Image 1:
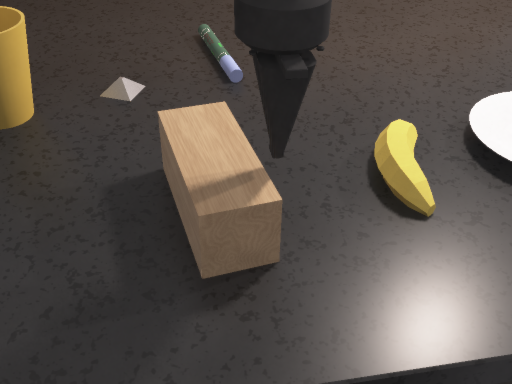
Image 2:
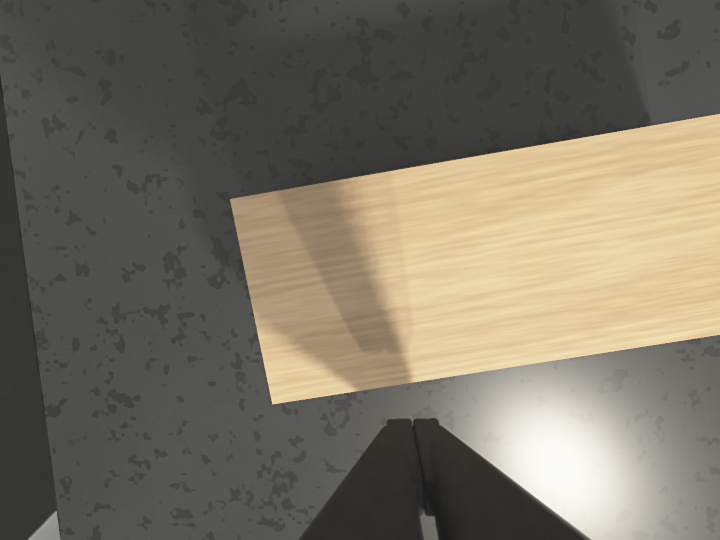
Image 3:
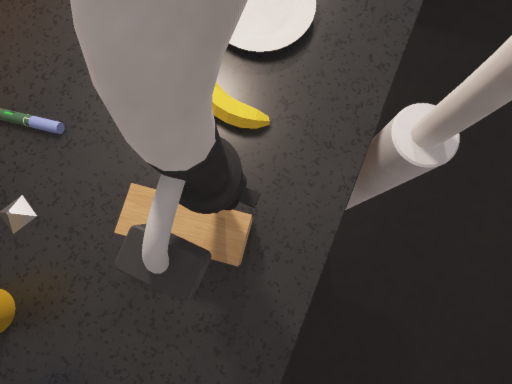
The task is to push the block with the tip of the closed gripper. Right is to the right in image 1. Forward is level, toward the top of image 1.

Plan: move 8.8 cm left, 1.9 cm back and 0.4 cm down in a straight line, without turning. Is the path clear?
Yes
